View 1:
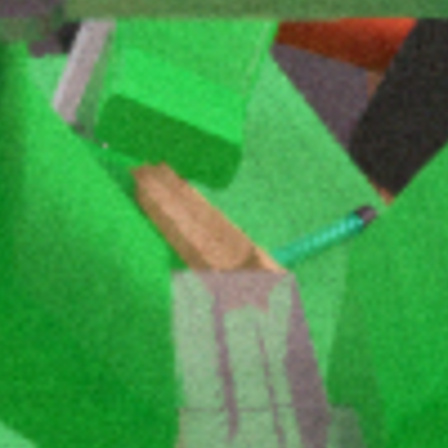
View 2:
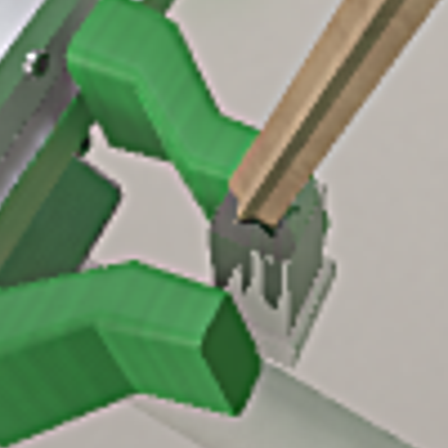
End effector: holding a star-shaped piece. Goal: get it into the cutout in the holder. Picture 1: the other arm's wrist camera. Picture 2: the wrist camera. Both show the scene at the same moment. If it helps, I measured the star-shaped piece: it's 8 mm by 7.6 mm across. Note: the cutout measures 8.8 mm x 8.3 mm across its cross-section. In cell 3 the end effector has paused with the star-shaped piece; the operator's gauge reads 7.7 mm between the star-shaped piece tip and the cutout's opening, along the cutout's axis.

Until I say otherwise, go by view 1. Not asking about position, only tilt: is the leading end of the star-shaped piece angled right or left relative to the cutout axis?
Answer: right

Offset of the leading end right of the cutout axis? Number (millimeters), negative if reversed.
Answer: 3

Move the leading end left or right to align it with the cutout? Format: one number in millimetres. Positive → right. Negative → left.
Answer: -3

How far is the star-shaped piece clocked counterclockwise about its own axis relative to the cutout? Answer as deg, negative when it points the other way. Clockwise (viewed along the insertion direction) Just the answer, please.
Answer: 22.6

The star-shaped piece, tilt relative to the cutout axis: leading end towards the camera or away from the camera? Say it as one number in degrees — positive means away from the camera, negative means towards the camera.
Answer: -15.4

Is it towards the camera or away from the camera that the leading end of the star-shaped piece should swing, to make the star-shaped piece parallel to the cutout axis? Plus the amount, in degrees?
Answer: away, 15.4°

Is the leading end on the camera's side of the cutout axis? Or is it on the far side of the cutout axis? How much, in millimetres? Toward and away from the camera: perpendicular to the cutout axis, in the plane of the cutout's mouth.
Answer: far side, 1 mm

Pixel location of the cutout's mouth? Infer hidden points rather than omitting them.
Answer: [229, 321]

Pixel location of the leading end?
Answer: [249, 283]

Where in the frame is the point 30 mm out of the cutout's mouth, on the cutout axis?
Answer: [208, 192]

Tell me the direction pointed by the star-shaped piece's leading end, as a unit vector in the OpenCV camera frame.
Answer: [0.12, 0.35, -0.93]

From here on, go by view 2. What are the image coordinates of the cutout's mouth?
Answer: [267, 207]

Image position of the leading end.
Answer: [256, 198]

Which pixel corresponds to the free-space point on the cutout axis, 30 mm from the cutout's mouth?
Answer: [263, 88]

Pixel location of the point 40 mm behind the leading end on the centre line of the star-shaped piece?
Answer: [363, 41]

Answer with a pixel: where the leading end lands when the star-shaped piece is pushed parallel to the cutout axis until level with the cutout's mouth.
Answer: [258, 225]

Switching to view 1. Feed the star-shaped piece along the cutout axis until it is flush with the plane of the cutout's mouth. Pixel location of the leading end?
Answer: [257, 321]
